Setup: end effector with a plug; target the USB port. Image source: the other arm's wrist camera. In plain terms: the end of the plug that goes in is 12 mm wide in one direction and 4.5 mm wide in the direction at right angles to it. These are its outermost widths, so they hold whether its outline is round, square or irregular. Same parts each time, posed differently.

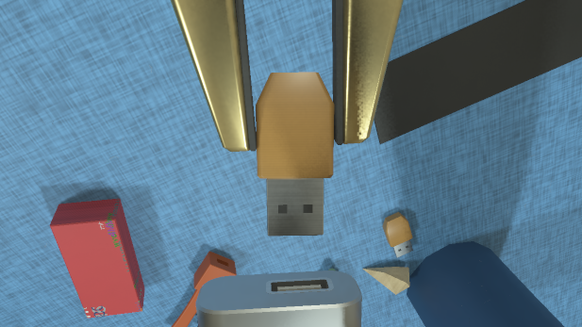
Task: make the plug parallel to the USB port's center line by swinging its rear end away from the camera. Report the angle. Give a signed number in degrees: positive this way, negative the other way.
-9
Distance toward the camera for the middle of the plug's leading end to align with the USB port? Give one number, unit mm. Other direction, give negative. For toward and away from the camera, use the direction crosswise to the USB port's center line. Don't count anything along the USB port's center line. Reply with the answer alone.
3.9
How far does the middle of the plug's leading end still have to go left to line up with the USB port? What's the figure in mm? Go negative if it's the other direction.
-0.6
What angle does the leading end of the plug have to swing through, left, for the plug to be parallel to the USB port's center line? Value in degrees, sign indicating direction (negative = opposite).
-2
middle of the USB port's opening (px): [299, 285]
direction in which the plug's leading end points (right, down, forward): [0.01, 0.97, 0.23]
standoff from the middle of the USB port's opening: 10.5 mm

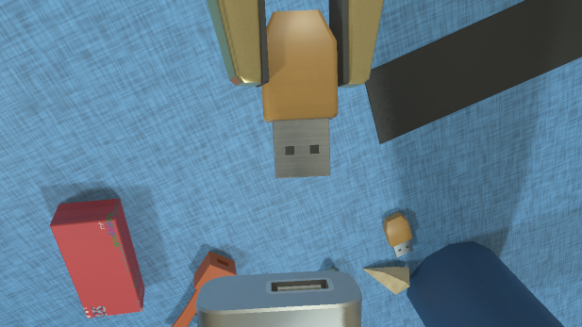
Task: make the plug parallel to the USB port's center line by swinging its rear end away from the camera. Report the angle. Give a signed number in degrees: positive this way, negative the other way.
-8
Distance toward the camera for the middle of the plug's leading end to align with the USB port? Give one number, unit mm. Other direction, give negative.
10.3
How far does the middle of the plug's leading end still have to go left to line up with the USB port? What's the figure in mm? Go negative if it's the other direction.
1.3
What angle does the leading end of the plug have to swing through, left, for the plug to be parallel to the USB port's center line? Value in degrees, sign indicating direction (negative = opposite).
1
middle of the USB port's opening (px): [299, 285]
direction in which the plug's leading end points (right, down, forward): [0.05, 0.97, 0.25]
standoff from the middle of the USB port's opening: 21.7 mm

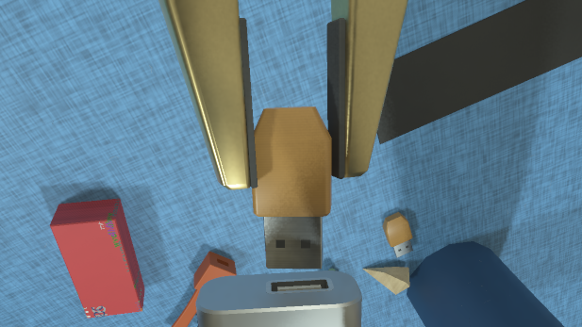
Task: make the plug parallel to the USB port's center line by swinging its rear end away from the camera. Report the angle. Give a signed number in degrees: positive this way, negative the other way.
0
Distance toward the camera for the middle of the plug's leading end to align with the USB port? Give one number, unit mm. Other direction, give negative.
1.4
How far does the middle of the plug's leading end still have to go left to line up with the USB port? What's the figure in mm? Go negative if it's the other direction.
-0.8
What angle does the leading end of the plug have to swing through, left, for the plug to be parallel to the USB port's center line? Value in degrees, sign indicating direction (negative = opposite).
0
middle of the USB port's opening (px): [299, 285]
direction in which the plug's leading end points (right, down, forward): [0.04, 0.92, 0.39]
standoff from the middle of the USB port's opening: 4.3 mm

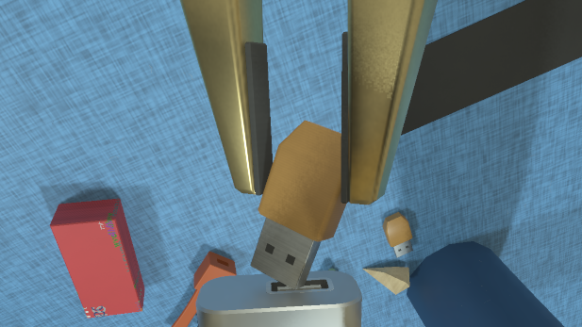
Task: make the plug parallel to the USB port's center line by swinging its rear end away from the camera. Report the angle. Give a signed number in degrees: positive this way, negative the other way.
-1
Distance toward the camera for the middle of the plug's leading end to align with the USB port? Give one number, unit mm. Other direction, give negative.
0.4
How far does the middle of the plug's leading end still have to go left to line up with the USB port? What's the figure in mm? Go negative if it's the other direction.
-4.9
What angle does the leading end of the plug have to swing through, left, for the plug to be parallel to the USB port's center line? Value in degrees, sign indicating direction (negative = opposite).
-21
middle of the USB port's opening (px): [299, 285]
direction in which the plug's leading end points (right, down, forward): [-0.32, 0.88, 0.34]
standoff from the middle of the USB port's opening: 2.3 mm

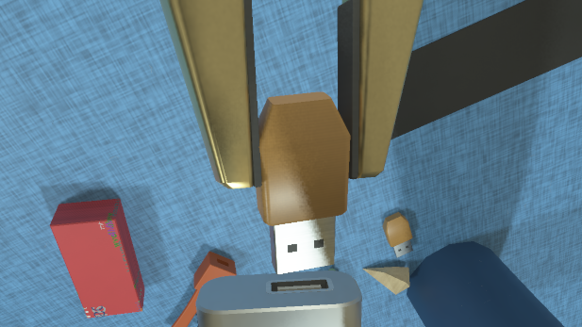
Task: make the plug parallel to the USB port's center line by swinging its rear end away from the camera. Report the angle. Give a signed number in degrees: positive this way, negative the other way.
13
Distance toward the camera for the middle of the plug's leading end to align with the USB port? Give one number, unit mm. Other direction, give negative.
-5.0
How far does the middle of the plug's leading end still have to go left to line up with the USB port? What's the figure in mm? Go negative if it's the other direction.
0.9
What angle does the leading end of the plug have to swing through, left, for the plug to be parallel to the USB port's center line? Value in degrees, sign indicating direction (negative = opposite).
0
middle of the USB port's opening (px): [299, 285]
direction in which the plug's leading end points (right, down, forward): [0.04, 0.81, 0.58]
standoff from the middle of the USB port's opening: 7.0 mm

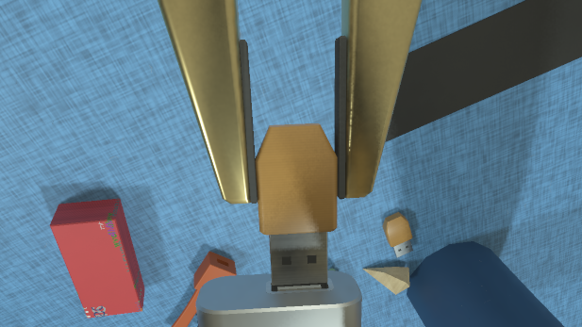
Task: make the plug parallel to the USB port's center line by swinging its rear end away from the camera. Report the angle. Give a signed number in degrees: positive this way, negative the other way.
0
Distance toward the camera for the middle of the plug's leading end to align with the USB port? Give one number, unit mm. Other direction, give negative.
0.0
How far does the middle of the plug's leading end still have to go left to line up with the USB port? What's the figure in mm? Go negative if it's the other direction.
0.0
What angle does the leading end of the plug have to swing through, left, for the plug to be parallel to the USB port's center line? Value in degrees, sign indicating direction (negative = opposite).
0
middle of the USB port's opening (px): [299, 285]
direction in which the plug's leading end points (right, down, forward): [0.04, 0.92, 0.39]
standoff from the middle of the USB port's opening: 1.2 mm

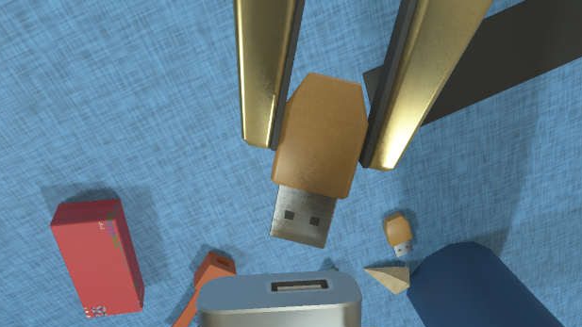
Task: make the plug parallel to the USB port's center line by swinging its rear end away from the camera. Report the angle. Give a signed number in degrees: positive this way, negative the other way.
7
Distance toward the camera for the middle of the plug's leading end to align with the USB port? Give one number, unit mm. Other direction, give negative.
2.1
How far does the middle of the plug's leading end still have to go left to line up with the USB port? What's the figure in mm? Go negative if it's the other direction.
-0.1
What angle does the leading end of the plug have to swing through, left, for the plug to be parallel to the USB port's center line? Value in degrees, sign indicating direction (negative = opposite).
-14
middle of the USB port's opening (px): [299, 285]
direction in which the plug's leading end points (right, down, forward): [-0.20, 0.85, 0.49]
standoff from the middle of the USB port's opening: 10.1 mm
